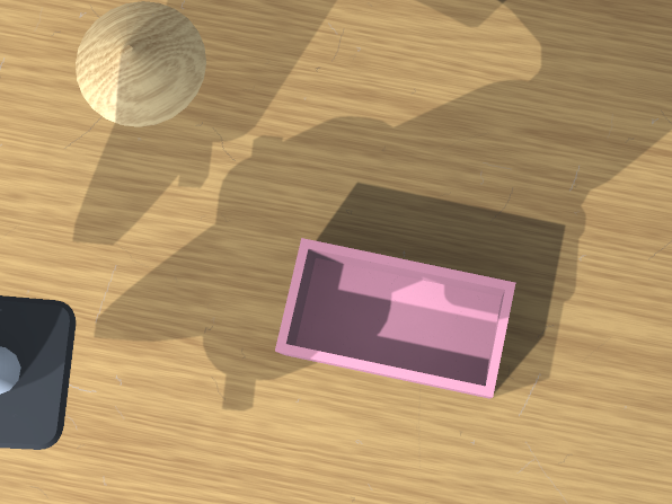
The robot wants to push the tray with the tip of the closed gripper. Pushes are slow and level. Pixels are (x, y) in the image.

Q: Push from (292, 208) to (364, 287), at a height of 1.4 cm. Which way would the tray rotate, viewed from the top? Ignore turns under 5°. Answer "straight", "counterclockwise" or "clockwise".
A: counterclockwise
